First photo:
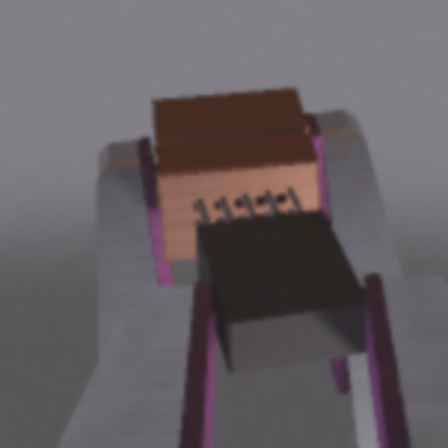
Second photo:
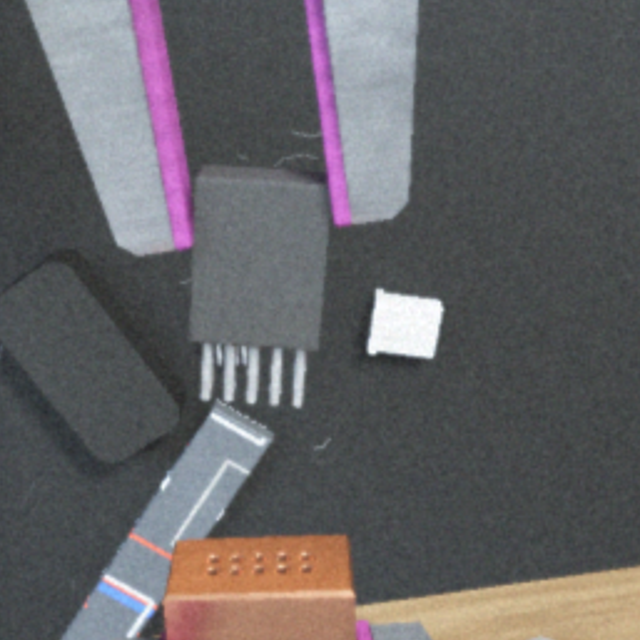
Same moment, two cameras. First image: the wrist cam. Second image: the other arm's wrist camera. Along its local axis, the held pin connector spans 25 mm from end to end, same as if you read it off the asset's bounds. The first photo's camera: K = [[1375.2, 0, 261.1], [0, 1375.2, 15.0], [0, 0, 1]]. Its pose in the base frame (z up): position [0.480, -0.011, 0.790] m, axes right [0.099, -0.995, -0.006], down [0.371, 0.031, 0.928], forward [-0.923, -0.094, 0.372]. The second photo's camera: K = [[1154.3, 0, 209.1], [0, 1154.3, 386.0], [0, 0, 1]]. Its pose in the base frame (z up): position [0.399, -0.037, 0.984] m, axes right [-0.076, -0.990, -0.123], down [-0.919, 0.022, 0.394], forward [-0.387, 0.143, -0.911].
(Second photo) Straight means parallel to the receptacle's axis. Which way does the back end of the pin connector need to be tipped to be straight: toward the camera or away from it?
The back end needs to be tipped away from the camera.

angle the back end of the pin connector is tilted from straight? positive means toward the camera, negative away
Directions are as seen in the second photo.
+2°

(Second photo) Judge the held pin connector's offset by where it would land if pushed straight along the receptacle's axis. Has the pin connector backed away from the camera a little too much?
Yes

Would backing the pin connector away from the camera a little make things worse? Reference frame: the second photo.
Yes

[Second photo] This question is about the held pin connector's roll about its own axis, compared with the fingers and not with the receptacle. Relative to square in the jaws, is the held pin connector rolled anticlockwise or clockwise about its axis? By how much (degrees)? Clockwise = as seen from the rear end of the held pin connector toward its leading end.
1 degree clockwise

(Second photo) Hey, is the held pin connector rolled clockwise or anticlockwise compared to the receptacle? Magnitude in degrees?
1 degree clockwise

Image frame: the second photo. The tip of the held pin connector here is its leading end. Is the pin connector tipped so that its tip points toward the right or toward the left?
Its tip points toward the left.
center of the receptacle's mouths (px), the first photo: [240, 212]
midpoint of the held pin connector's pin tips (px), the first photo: [245, 206]
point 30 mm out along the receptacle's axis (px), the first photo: [265, 354]
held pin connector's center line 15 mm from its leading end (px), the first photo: [275, 280]
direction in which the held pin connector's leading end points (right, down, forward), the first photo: [-0.21, -0.37, 0.90]
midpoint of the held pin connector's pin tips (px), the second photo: [251, 396]
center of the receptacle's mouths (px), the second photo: [259, 564]
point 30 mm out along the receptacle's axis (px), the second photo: [242, 302]
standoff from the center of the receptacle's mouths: 16 mm
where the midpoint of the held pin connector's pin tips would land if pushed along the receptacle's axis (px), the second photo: [260, 521]
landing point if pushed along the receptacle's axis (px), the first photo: [234, 143]

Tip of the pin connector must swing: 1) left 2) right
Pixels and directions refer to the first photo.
2

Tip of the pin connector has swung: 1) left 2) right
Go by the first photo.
1
